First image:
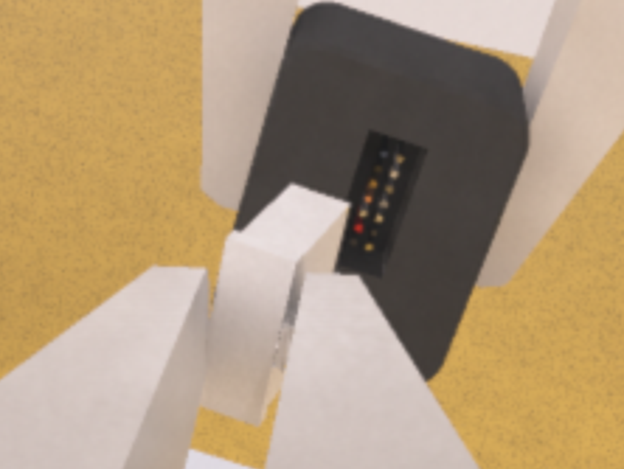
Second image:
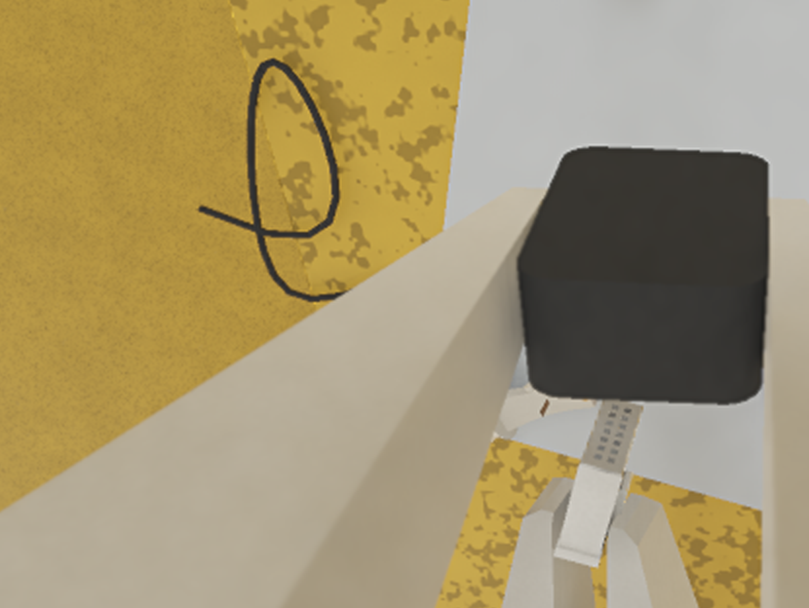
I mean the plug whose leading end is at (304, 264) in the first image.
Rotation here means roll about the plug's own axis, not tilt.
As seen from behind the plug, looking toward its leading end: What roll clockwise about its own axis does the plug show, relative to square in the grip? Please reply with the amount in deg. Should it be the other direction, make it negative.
12
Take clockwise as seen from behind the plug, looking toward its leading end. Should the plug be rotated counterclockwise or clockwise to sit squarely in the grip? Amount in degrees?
12 degrees counterclockwise
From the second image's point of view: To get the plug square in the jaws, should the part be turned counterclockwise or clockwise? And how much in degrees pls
12 degrees clockwise
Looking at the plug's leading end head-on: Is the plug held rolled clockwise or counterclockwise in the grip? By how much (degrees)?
12 degrees counterclockwise
